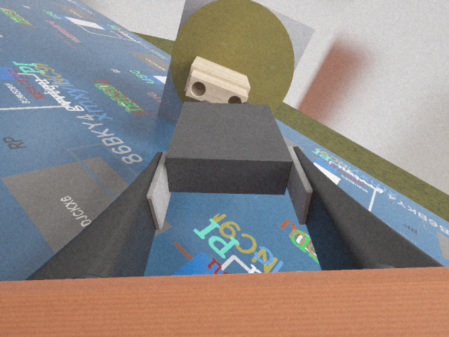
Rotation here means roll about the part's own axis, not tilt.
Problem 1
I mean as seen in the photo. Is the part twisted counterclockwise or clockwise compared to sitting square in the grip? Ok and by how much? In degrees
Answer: clockwise, 5 degrees

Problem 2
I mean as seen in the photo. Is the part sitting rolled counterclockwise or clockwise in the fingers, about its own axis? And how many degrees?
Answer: clockwise, 5 degrees

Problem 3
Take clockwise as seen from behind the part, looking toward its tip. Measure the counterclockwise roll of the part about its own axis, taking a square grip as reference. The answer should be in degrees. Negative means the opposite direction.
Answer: -5

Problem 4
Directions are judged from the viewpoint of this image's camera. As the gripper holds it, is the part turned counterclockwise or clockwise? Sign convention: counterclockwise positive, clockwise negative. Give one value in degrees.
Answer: -5
